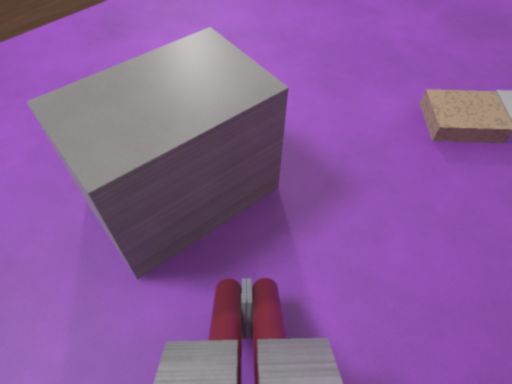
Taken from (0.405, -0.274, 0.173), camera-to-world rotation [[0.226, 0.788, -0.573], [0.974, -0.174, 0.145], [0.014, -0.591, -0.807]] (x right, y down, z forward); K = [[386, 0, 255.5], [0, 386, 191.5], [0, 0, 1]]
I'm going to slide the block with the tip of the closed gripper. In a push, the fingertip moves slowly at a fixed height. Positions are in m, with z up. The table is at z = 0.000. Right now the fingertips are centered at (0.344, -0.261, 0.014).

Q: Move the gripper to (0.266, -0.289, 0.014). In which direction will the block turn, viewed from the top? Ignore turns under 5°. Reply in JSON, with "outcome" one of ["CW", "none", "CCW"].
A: {"outcome": "CW"}
